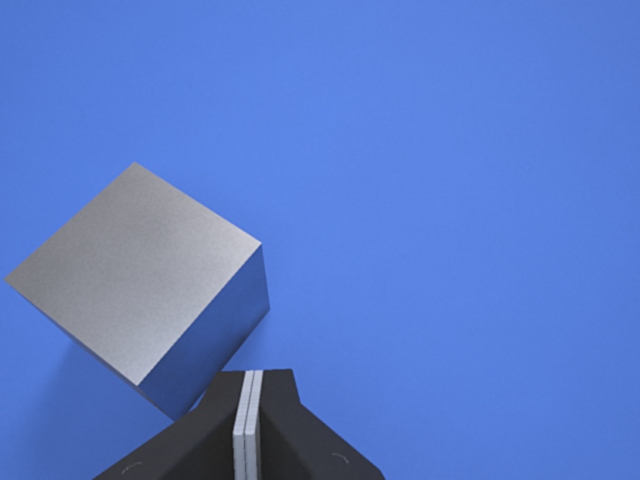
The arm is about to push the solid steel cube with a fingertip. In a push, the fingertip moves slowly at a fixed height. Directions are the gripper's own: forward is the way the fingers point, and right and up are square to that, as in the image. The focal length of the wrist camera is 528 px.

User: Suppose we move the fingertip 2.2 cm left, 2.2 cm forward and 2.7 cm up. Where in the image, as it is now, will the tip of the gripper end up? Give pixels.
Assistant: [188, 298]

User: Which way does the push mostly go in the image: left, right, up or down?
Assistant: up

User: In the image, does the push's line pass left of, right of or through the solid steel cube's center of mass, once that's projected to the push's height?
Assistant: Right of it

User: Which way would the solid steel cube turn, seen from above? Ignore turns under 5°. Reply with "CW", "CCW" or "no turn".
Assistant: CCW

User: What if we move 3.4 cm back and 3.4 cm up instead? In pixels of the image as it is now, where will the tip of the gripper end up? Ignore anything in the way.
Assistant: [239, 337]
